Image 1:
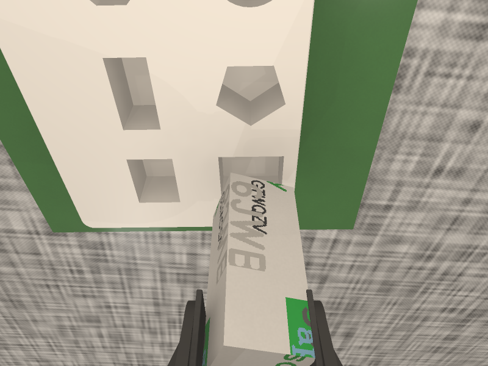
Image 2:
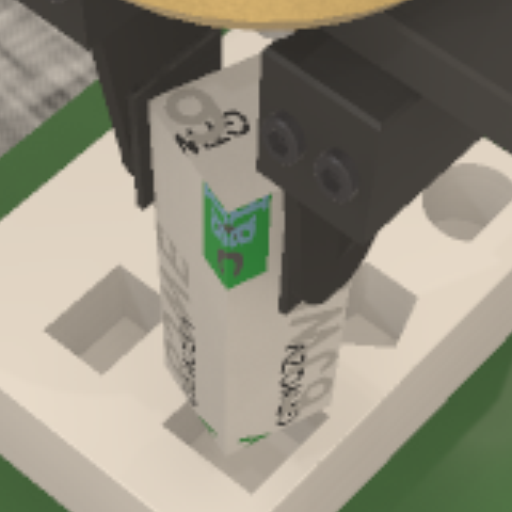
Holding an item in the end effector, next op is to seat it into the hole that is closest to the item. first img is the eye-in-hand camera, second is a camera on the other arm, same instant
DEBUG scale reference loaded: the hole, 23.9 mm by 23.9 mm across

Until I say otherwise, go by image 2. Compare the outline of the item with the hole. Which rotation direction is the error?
Clockwise
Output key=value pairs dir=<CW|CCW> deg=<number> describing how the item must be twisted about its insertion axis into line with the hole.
dir=CCW deg=18.7
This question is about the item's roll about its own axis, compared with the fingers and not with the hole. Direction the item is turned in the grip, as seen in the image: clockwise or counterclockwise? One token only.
clockwise
